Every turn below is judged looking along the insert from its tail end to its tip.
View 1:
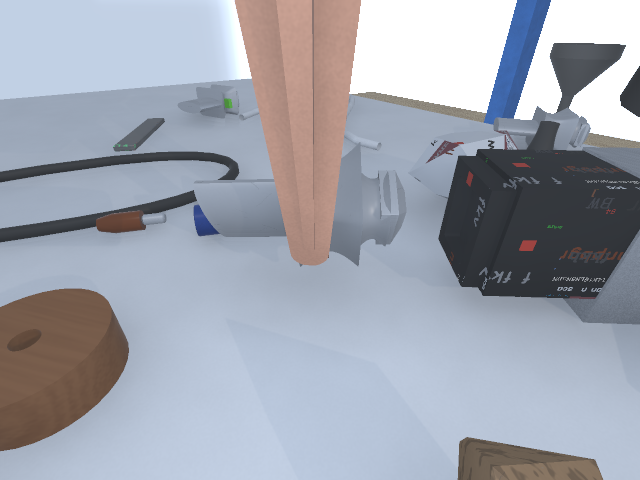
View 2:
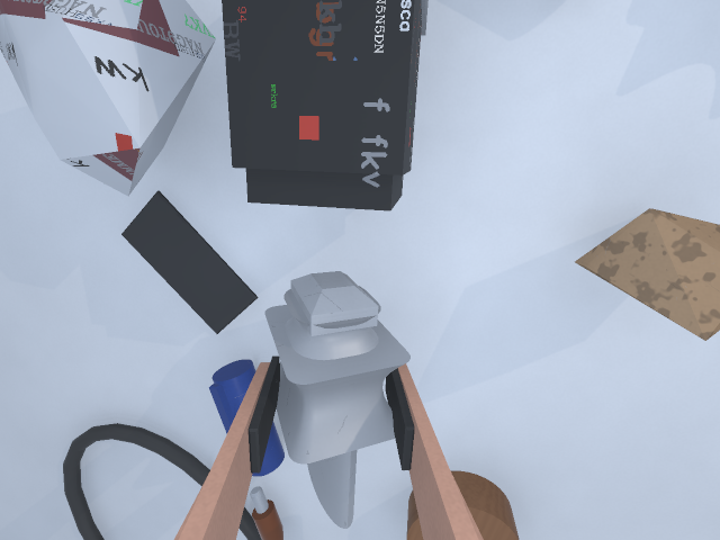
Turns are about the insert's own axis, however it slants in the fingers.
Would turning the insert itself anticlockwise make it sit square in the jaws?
Yes
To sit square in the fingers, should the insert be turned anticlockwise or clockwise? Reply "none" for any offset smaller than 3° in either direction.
Anticlockwise
